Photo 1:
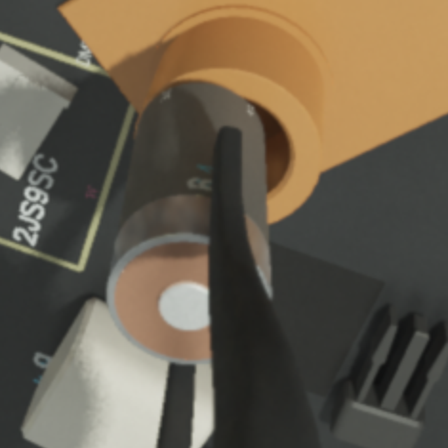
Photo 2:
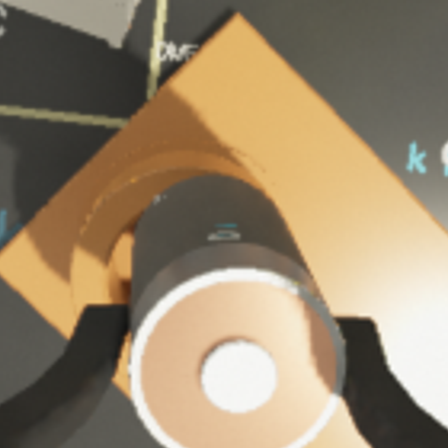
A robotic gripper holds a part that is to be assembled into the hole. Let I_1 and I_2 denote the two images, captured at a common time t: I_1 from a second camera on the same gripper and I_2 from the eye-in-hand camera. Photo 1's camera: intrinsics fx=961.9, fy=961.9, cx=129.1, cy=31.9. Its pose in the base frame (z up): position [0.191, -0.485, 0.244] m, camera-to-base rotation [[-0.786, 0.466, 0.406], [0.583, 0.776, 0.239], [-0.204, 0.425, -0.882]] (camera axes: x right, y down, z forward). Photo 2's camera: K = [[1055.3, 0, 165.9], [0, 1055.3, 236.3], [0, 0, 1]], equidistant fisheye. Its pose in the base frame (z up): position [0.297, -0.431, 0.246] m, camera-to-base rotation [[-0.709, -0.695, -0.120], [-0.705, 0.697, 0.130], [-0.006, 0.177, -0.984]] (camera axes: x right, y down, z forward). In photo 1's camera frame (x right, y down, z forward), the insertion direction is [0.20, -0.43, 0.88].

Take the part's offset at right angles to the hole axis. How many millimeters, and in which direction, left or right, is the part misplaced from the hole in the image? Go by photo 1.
5.9 mm, left
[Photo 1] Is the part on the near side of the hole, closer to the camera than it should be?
Yes
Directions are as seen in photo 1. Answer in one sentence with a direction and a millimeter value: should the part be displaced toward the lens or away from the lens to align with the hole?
It should be displaced 3.9 mm away from the lens.
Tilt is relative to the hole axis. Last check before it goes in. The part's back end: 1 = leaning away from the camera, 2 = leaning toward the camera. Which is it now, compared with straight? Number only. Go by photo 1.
2
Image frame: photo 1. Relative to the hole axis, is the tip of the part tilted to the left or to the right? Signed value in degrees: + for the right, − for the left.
-6
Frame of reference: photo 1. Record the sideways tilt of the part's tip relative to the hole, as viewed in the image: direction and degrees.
Left, 6°
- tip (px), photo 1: (199, 138)
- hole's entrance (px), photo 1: (225, 153)
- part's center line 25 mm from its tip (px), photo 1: (194, 209)
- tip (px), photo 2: (211, 252)
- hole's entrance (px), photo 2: (186, 283)
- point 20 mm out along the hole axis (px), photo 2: (188, 312)
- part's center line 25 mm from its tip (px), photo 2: (223, 303)
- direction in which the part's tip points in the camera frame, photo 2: [-0.02, -0.27, 0.96]
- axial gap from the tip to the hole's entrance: 0.0030 m
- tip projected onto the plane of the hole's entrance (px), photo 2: (210, 248)
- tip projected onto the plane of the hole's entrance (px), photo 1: (201, 130)
